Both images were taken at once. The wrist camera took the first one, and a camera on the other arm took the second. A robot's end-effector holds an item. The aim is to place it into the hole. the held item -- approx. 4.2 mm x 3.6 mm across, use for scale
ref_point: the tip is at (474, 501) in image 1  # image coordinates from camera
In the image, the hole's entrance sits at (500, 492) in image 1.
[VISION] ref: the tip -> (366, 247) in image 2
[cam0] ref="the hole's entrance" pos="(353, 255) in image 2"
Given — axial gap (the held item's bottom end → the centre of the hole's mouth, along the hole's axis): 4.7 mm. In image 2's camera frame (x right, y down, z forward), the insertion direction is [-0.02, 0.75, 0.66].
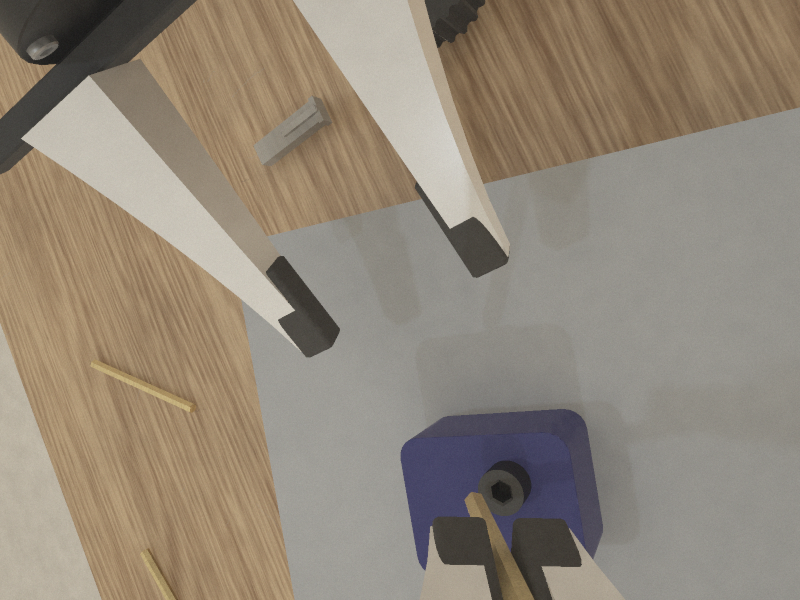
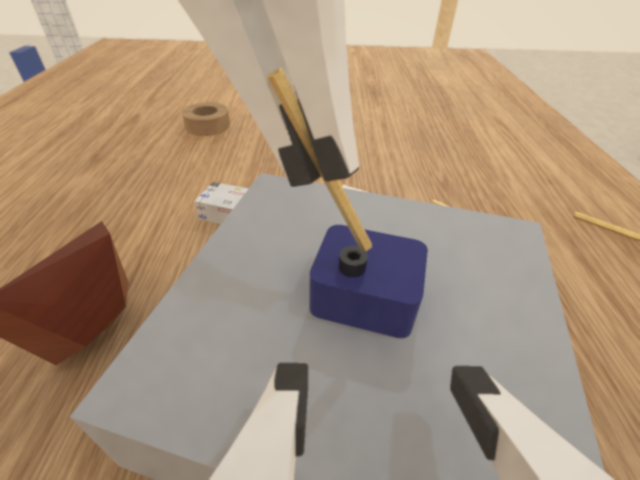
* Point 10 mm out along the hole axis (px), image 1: (484, 512)
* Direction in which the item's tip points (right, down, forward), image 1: [0.01, 0.04, 1.00]
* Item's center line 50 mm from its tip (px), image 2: (293, 109)
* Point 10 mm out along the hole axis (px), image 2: (356, 232)
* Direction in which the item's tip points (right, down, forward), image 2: [0.44, 0.71, 0.55]
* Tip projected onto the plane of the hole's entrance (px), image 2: (364, 257)
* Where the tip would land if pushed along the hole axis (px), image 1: (482, 492)
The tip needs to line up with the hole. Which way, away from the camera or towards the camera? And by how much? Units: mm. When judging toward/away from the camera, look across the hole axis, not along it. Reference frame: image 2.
Away, 0.5 mm
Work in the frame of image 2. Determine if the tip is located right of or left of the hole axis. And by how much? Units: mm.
Right, 3.9 mm
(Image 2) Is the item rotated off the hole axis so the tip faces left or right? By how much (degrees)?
Right, 27°
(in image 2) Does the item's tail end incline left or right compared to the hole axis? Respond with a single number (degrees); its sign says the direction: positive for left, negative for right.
27
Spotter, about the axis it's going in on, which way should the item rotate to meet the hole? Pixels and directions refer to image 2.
Clockwise
